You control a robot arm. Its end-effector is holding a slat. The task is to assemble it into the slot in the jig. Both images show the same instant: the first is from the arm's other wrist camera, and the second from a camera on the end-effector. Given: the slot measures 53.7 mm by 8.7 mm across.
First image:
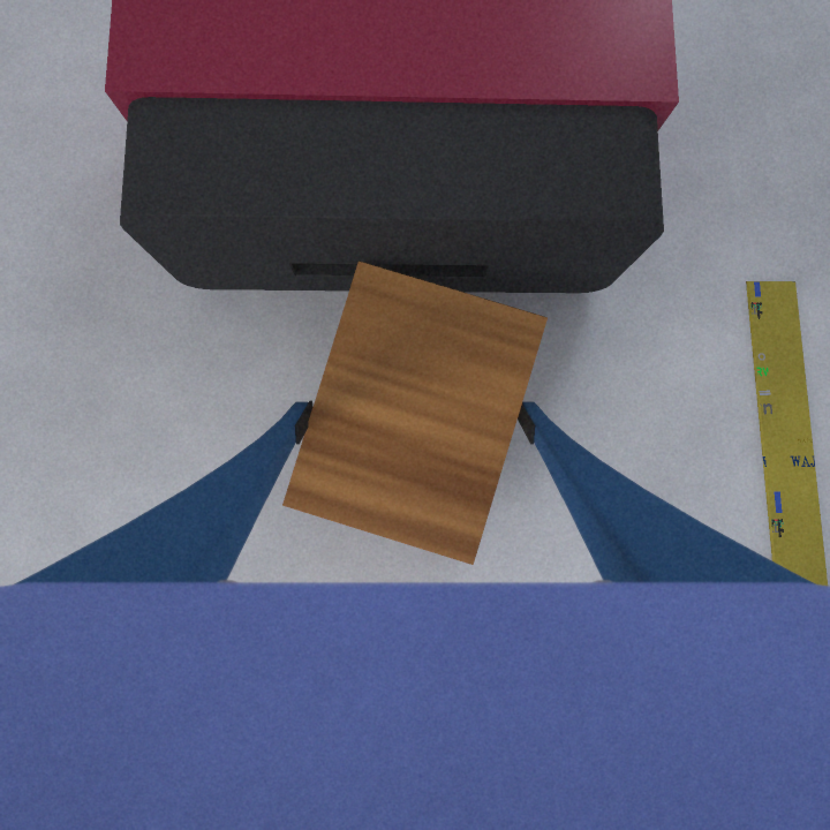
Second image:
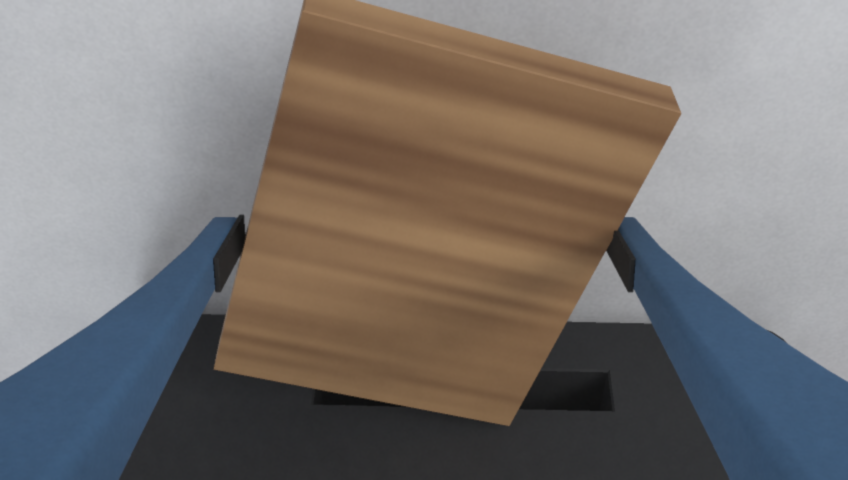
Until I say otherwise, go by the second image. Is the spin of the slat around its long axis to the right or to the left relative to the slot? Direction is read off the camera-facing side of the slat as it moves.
Right
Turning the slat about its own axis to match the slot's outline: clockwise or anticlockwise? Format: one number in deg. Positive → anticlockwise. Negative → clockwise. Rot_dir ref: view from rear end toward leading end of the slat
-2
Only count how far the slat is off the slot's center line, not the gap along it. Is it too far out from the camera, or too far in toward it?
Too far in toward the camera, 5 mm.
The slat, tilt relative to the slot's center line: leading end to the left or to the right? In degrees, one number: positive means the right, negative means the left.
-17
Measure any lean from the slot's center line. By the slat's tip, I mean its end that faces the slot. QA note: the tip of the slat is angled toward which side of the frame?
Left
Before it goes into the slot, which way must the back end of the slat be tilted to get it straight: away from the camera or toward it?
The back end must be tilted 6° toward the camera.
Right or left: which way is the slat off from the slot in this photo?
It's off to the left.
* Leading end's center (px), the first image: (452, 292)
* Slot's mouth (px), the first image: (390, 271)
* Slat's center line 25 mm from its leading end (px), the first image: (425, 380)
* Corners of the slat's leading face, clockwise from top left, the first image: (358, 260), (548, 317), (542, 322), (361, 268)
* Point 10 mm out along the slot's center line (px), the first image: (389, 305)
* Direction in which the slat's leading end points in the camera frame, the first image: [0.29, -0.96, 0.03]
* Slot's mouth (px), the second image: (462, 386)
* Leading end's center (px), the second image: (366, 384)
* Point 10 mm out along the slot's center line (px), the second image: (464, 352)
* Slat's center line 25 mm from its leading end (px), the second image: (407, 280)
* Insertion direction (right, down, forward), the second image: [0.00, 0.70, 0.71]
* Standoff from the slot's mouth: 8 mm
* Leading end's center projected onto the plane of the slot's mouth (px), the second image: (368, 411)
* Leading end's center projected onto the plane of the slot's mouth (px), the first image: (452, 263)
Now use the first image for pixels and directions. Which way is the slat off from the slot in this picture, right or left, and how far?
Right, 17 mm
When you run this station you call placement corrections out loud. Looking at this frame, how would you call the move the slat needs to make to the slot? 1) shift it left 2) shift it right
1
